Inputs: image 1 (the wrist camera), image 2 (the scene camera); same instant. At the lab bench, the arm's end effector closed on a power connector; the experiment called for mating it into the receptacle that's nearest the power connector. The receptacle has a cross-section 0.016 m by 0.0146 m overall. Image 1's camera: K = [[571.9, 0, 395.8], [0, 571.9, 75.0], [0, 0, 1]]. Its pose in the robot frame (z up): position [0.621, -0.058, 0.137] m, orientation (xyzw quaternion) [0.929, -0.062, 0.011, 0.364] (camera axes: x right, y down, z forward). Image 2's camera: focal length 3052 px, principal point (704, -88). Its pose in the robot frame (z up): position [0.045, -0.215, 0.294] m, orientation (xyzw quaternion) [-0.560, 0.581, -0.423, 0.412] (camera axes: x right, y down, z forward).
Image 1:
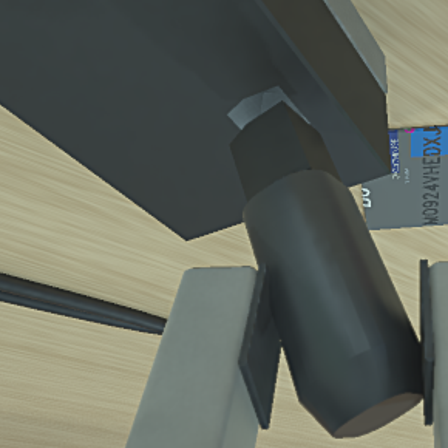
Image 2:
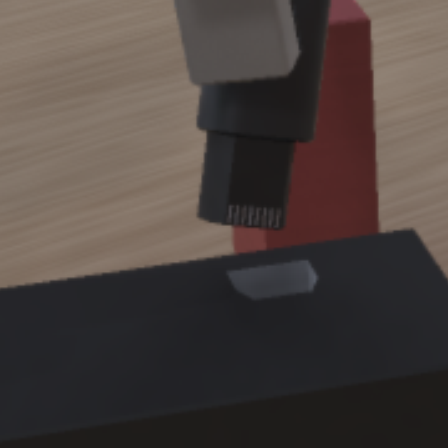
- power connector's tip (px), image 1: (273, 135)
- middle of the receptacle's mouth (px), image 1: (269, 119)
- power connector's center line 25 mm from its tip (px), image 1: (313, 240)
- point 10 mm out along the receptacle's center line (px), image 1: (264, 154)
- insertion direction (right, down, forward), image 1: [-0.07, -0.68, 0.73]
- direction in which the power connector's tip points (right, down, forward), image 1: [-0.41, -0.68, 0.60]
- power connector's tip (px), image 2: (244, 224)
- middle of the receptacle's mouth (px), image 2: (275, 280)
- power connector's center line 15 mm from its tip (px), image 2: (253, 146)
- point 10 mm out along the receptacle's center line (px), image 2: (272, 232)
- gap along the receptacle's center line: 10 mm
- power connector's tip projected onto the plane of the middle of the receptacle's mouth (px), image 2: (246, 273)
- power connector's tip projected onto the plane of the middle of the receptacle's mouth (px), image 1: (277, 99)
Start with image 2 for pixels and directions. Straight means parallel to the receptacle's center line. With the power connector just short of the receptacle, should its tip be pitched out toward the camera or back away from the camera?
Back away from the camera
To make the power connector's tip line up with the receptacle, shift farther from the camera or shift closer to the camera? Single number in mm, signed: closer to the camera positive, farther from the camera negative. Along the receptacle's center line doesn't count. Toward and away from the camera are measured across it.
+4
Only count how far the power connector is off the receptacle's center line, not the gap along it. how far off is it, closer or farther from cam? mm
farther, 4 mm
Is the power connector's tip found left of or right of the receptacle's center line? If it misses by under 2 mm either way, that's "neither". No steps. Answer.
left
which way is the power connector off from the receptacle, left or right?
left
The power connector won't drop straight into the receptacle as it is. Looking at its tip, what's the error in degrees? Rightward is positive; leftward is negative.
-10.0°
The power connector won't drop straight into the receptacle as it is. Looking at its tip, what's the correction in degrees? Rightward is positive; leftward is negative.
+10.0°
